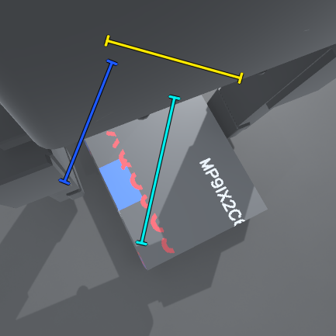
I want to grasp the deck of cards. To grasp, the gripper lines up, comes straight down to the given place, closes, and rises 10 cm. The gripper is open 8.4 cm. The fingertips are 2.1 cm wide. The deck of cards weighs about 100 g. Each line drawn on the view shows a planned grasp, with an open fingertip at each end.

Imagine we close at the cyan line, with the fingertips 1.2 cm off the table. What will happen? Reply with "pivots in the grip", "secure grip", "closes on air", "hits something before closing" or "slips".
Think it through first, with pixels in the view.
Open fingertips: (141, 243) and (174, 97)
Way in: a finger hits the deck of cards at (142, 259).
Answer: hits something before closing
